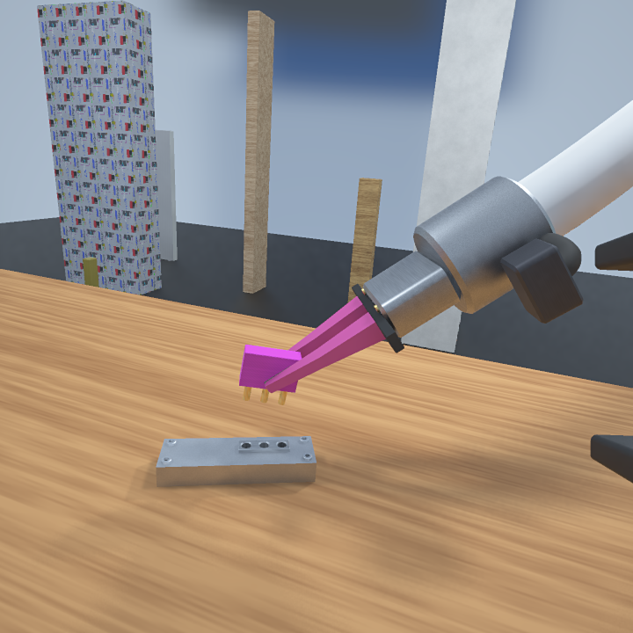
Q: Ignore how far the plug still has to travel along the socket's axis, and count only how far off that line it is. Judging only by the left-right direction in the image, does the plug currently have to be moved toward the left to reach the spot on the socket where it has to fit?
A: No
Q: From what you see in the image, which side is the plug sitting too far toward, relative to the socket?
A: The left
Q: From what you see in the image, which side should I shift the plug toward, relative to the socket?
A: The right
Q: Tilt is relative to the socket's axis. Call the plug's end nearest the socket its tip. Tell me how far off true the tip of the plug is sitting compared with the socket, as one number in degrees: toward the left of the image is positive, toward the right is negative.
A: 8.3°
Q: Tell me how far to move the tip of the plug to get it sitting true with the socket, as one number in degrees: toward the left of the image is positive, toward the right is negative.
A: -8.3°
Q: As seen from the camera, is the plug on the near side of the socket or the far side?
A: far
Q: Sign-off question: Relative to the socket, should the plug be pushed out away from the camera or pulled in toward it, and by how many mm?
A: In toward the camera, 6.1 mm
